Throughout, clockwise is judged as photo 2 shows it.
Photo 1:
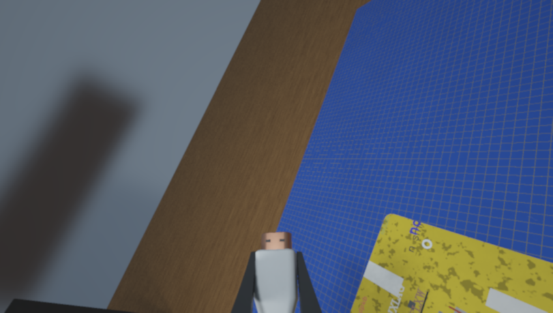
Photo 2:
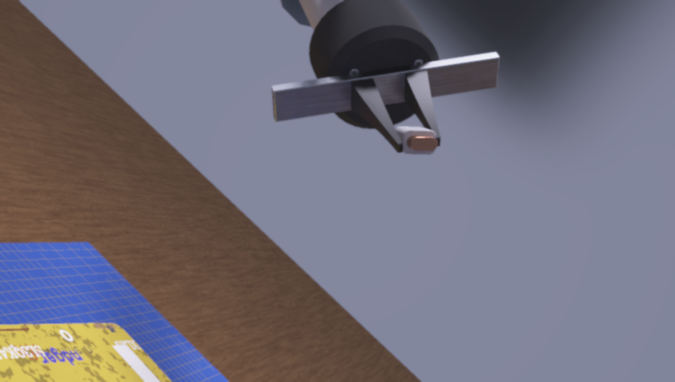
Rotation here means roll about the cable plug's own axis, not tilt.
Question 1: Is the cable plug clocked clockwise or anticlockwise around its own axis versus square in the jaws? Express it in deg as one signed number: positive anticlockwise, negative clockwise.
-11
